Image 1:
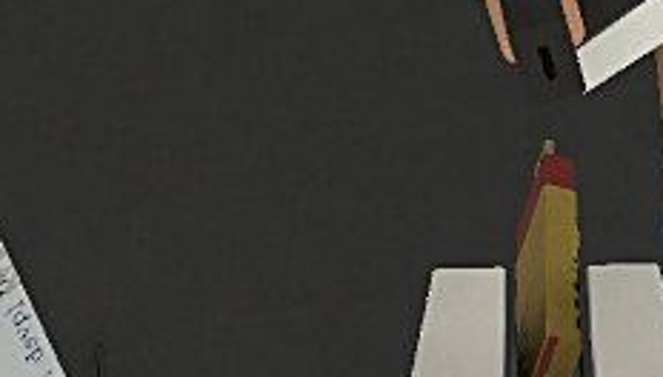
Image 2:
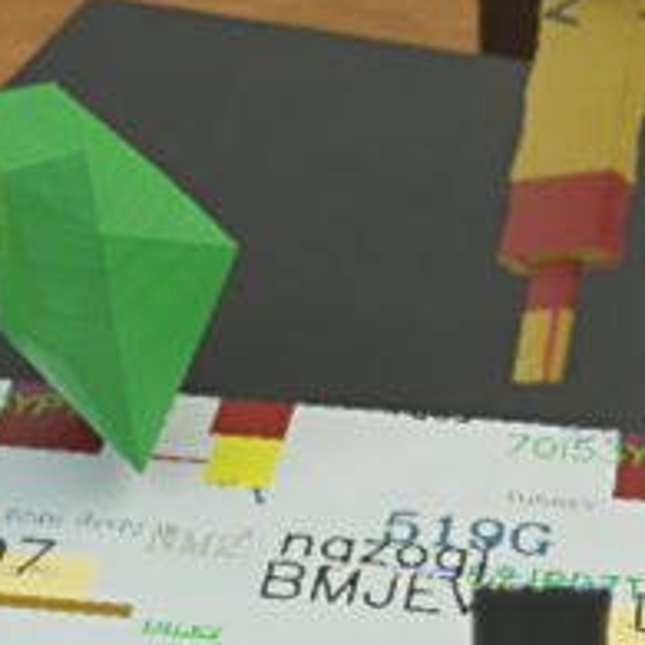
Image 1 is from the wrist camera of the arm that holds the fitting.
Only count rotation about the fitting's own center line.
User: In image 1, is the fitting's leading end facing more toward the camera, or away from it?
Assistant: away

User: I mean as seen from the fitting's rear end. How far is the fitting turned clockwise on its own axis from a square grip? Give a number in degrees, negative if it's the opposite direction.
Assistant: 18
